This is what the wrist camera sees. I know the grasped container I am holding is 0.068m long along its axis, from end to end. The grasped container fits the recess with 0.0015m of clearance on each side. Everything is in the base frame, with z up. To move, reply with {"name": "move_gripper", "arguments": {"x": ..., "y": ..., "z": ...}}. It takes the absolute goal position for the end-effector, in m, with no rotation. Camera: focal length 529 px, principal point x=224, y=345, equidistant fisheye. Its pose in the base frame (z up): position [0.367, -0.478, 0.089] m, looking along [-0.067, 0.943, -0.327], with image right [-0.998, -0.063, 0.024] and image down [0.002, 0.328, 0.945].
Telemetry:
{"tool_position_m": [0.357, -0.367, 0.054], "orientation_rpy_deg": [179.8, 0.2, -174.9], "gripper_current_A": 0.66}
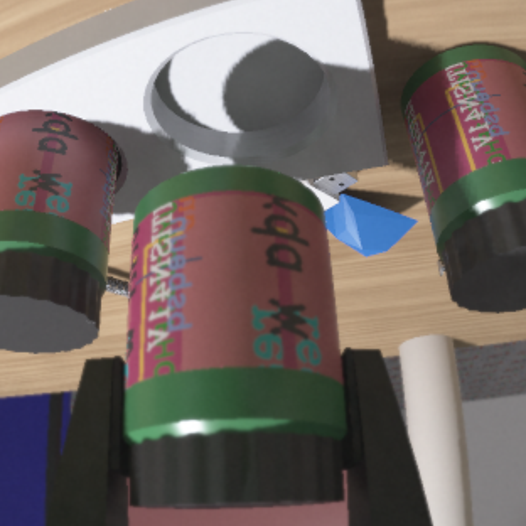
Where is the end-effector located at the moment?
[0.357, -0.367, 0.054]

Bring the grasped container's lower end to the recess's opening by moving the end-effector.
{"name": "move_gripper", "arguments": {"x": 0.353, "y": -0.371, "z": 0.019}}

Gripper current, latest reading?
0.66 A

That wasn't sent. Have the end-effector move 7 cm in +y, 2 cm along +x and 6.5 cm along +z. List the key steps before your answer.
Now at [0.357, -0.367, 0.054]
Move by [0.020, 0.070, 0.065]
x: 0.357 + 0.020 = 0.377
y: -0.367 + 0.070 = -0.297
z: 0.054 + 0.065 = 0.119
Final answer: {"name": "move_gripper", "arguments": {"x": 0.377, "y": -0.297, "z": 0.119}}
